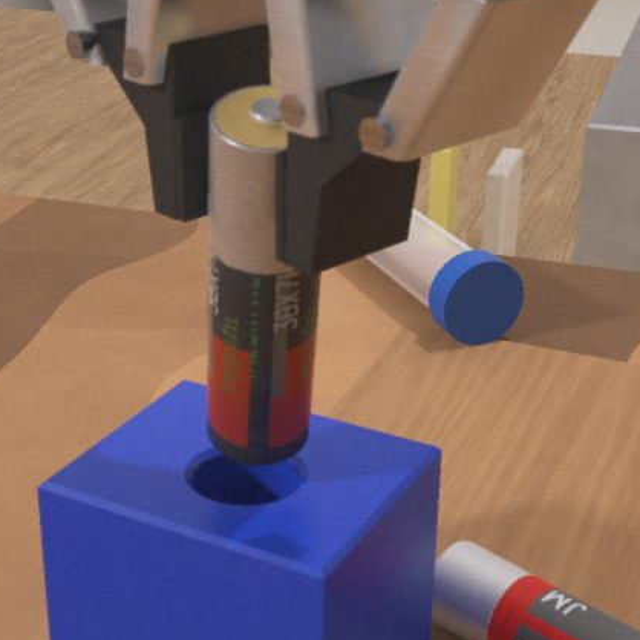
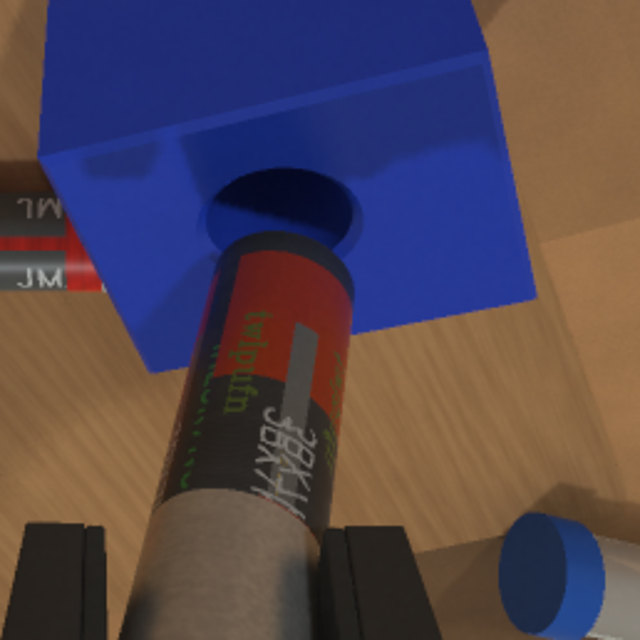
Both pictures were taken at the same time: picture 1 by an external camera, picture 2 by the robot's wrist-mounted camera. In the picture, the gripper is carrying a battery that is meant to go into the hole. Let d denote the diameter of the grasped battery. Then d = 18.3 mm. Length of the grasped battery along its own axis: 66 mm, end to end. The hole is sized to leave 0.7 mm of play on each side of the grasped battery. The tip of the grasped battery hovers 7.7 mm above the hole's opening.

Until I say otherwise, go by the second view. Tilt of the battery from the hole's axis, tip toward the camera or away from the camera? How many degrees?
away, 11°
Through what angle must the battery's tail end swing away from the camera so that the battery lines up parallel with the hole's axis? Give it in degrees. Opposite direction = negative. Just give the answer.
11
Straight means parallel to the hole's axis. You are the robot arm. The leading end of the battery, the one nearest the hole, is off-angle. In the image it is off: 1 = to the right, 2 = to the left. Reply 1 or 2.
1
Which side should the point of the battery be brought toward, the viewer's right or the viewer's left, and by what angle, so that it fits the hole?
The viewer's left, 11°
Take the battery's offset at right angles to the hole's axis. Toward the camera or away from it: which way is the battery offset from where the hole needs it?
Away
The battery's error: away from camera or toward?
Away from the camera.
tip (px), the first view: (258, 429)
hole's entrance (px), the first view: (246, 472)
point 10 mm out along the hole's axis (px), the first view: (246, 423)
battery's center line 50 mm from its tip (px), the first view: (267, 199)
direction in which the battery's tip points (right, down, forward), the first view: [-0.04, 0.75, 0.66]
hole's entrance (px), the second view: (279, 226)
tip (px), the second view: (283, 285)
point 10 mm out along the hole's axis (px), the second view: (287, 285)
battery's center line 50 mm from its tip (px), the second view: (222, 615)
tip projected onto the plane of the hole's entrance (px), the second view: (277, 240)
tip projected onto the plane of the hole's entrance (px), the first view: (258, 467)
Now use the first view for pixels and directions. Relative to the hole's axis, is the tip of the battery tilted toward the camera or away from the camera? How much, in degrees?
away, 16°
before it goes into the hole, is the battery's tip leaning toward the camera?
no
